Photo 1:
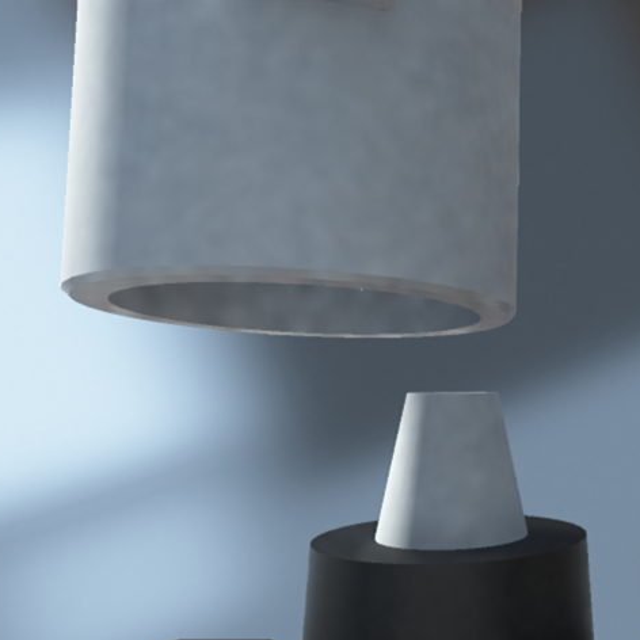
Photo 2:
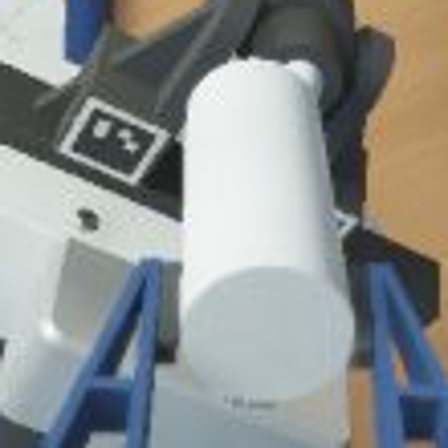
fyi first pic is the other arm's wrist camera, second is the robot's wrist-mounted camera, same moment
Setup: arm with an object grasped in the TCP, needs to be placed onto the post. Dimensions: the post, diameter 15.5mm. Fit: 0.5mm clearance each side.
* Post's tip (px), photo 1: [453, 392]
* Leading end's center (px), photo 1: [307, 313]
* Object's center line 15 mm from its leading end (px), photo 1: [318, 15]
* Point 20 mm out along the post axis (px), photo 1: [454, 10]
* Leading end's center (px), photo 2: [253, 118]
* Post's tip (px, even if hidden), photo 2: [299, 106]
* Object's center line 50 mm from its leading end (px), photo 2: [266, 317]
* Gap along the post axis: 3.9 mm
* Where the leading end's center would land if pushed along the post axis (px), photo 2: [253, 105]
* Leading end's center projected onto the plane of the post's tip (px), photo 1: [307, 394]
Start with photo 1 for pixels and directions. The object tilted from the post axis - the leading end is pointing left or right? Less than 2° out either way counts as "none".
none
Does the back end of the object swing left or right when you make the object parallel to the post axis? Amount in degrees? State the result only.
Left, 1°
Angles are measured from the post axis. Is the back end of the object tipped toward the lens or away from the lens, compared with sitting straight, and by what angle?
Away from the lens, 4°
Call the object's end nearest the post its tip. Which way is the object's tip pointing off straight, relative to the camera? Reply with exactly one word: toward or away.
toward
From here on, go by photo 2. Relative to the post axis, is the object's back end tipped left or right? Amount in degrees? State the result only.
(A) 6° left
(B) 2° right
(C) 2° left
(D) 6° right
B
